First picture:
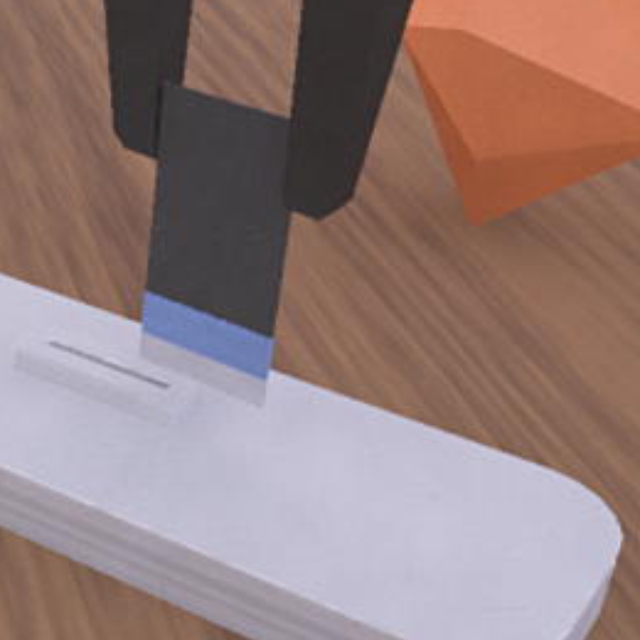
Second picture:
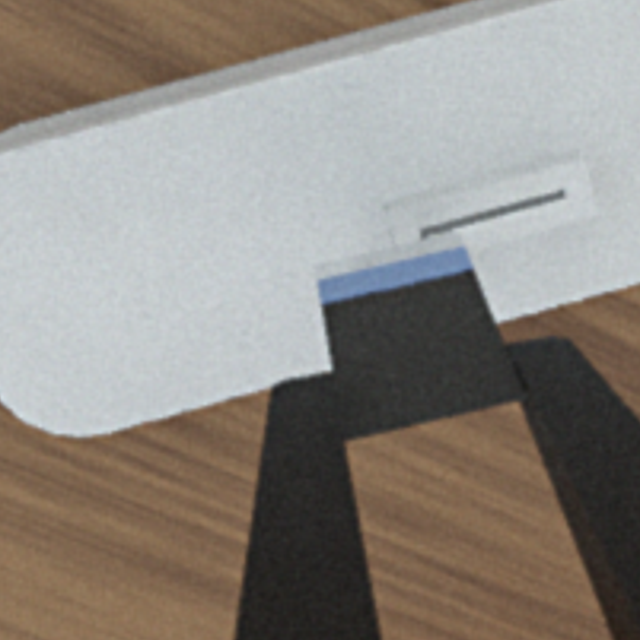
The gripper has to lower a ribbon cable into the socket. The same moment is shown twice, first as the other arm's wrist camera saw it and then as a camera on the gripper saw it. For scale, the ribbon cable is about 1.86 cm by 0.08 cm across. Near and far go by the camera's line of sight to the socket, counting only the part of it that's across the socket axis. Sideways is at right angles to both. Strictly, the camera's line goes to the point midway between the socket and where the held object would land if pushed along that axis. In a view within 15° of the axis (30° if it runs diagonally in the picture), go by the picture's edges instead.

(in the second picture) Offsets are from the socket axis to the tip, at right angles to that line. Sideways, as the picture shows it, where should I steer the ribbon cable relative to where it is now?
Further right

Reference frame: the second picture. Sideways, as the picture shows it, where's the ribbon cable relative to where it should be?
Too far left

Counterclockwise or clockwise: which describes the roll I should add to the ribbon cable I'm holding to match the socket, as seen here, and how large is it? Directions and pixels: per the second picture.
Counterclockwise, 3°.

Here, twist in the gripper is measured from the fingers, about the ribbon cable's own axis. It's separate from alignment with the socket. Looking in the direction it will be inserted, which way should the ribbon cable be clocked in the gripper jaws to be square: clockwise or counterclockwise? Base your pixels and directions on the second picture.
Clockwise

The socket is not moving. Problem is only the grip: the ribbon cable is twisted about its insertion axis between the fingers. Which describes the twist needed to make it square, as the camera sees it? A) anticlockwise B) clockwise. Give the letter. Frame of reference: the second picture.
B

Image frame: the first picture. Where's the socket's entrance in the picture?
[107, 362]

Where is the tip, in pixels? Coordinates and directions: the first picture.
[200, 381]

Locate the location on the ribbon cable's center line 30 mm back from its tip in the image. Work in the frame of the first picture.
[225, 165]

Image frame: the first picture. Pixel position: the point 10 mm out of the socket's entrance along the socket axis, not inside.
[111, 297]

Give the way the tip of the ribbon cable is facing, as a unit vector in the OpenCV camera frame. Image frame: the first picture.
[-0.03, 0.82, 0.57]

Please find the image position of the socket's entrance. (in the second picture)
[493, 214]

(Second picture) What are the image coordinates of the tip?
[387, 251]

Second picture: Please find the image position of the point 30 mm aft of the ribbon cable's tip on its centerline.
[423, 377]

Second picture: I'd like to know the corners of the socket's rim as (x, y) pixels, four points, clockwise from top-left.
[419, 230], [564, 189], [566, 199], [421, 239]

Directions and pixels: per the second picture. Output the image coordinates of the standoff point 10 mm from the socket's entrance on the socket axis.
[510, 248]

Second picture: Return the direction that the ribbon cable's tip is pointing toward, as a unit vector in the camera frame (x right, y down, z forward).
[-0.10, -0.27, 0.96]

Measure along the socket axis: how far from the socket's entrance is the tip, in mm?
3 mm

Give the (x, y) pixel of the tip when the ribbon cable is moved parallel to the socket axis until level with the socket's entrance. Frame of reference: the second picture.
[384, 242]

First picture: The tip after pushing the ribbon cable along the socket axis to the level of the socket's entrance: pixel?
[198, 398]
